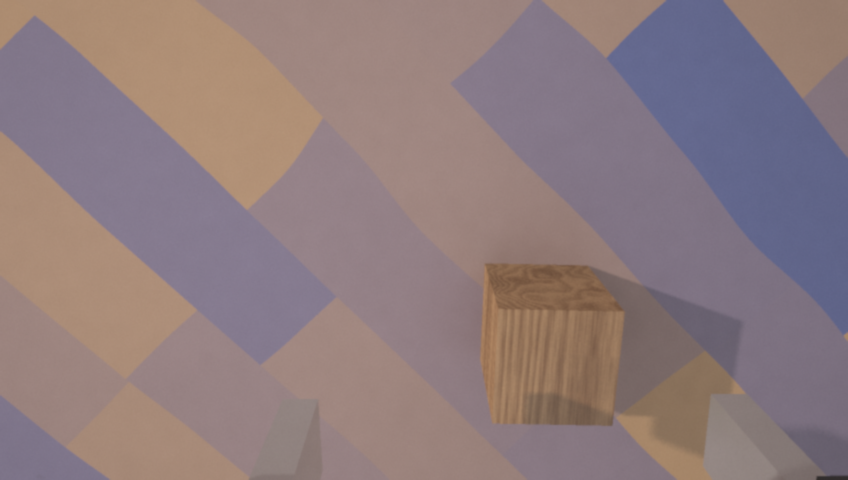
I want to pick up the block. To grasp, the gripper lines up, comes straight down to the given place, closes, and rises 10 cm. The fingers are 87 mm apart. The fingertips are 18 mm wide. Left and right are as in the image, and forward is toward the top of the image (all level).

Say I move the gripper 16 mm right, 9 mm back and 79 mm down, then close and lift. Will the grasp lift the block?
Yes

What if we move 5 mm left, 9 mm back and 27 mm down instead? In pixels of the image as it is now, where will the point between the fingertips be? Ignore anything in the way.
(479, 403)

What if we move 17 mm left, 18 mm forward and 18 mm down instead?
(437, 325)

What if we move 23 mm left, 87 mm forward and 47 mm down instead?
(413, 36)

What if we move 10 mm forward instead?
(514, 390)
